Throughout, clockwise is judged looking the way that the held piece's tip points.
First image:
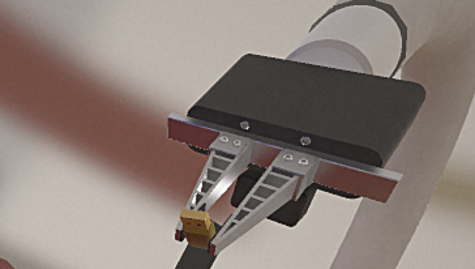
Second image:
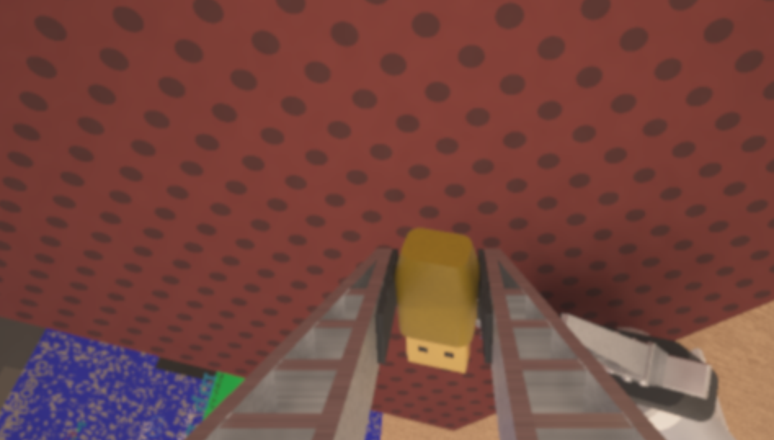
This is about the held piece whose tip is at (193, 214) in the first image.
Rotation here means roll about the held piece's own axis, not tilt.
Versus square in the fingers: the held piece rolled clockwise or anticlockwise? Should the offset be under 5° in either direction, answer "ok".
clockwise
